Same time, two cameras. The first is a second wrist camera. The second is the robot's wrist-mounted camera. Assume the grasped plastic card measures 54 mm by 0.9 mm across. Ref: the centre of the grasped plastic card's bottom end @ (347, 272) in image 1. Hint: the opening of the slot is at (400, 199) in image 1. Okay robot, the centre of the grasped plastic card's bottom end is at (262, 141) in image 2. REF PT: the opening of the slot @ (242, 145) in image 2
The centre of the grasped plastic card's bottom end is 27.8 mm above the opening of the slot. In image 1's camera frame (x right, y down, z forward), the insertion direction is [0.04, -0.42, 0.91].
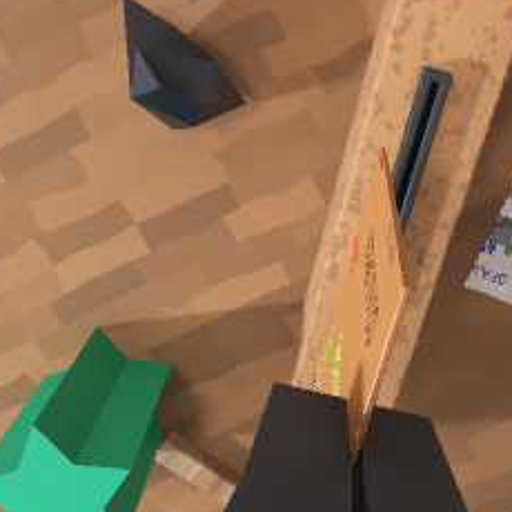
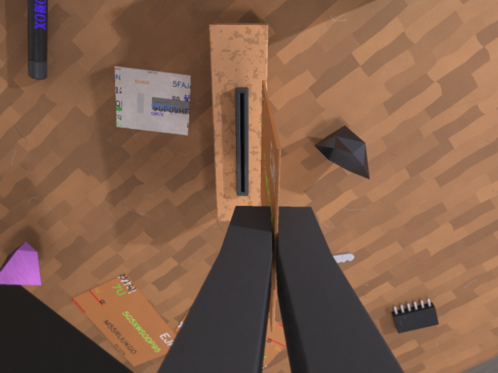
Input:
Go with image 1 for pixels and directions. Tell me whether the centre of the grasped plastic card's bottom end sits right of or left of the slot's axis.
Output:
Left

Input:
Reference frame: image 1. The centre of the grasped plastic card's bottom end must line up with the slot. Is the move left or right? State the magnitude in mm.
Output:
14.8 mm right

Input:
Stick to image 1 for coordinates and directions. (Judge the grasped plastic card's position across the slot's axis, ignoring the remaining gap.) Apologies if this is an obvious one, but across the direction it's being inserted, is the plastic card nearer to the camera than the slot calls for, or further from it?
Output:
further
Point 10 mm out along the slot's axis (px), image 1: (404, 210)
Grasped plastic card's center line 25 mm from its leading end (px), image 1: (346, 314)
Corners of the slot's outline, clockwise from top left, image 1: (431, 83), (439, 85), (373, 303), (366, 301)
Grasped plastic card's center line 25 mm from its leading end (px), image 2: (264, 161)
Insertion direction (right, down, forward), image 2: [0.04, -0.42, 0.91]
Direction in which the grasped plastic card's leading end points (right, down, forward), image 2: [-0.01, -0.43, 0.90]
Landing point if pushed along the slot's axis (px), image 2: (262, 124)
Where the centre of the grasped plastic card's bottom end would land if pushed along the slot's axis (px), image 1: (344, 235)
